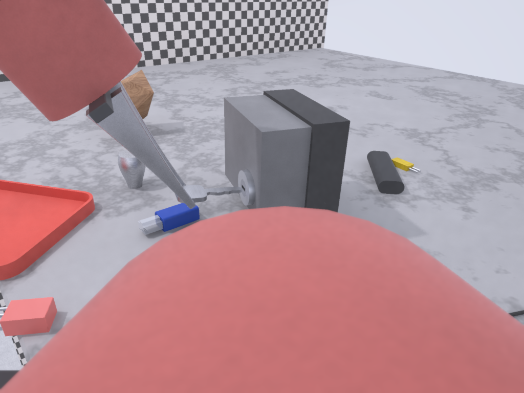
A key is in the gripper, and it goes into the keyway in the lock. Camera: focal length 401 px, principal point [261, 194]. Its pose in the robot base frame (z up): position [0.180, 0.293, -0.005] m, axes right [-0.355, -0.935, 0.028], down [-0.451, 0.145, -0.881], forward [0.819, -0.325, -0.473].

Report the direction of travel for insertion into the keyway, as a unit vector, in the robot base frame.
[0.00, -1.00, 0.00]
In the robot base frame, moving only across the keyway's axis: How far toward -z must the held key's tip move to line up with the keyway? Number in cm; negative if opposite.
+0.26
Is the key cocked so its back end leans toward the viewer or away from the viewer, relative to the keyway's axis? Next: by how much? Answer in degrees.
Toward, 2°
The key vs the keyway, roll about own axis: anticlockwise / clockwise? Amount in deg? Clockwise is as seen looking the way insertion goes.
Hard to tell from this view: probably between 7° clockwise and 38° anticlockwise. A closer look or another angle would help.
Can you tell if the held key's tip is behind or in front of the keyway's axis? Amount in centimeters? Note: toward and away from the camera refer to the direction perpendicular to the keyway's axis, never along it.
Unclear from this view: probably between 1.30 cm in front and 0.20 cm in front. I'd look again from closer, or from another side.
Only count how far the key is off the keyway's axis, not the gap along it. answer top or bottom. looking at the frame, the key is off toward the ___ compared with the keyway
bottom
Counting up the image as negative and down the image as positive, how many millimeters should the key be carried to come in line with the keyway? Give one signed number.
-1.2 mm
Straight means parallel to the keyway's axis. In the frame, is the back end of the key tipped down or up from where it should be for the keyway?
up
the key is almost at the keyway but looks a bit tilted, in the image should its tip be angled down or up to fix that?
its tip should be angled up.
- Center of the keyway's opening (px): [243, 187]
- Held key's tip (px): [241, 189]
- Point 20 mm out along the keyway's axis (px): [217, 191]
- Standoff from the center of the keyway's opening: 0.35 cm
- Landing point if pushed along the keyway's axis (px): [246, 189]
